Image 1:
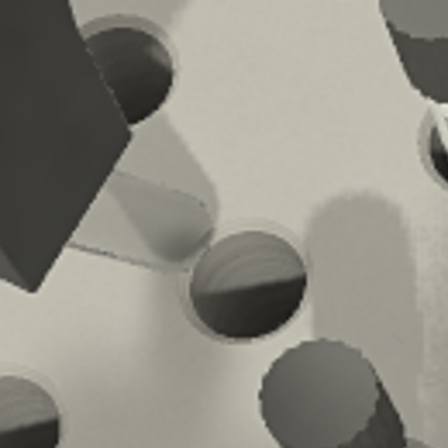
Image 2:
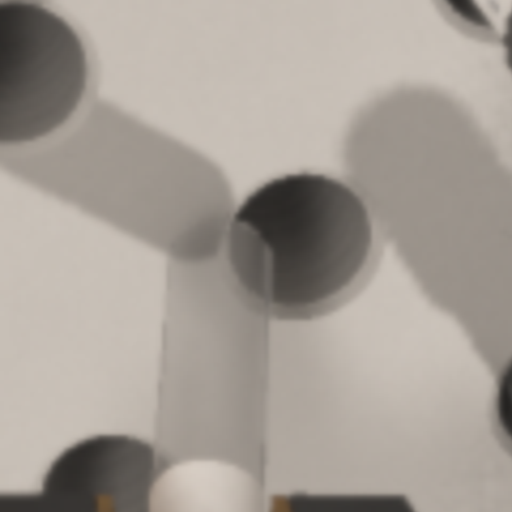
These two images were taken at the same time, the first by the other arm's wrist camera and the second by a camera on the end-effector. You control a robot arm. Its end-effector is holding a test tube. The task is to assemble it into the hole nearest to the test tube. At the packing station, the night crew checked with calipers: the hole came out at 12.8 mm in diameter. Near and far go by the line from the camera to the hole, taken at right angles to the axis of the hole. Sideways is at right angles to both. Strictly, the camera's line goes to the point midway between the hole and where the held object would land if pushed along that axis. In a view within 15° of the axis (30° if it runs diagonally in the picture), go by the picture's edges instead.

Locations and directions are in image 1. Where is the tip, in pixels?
(179,234)

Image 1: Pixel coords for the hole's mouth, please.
(245,280)

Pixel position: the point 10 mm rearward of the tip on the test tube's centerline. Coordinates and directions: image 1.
(127,219)

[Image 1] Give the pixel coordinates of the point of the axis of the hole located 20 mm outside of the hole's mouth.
(197,204)

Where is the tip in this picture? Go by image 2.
(219,251)

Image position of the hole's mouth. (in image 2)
(301,245)

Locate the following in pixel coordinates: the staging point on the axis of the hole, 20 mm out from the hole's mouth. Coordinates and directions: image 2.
(343,343)

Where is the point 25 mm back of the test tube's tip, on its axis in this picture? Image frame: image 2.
(209,462)

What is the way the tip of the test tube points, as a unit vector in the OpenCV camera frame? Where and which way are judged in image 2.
[0.14, -0.72, 0.68]

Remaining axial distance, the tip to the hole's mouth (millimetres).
3.4 mm

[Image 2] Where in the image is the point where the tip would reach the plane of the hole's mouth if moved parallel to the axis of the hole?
(214,236)

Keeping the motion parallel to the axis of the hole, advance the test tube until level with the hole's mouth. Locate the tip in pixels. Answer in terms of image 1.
(188,246)

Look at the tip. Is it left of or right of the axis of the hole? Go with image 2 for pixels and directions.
left

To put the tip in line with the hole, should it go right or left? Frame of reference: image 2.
right

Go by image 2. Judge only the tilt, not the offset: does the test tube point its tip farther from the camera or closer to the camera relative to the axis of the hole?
closer

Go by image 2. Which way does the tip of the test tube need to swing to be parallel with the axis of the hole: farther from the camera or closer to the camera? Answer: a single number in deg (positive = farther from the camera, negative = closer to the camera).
15

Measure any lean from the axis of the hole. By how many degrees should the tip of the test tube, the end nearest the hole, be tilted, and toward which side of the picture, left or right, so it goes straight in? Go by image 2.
15° to the left

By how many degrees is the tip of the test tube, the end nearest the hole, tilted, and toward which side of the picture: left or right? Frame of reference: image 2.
15° to the right

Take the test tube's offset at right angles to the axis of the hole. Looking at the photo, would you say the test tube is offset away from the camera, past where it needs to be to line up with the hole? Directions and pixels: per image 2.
No

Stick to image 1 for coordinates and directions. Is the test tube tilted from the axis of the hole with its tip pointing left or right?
right

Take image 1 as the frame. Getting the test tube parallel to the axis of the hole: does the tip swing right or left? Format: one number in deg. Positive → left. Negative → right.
16
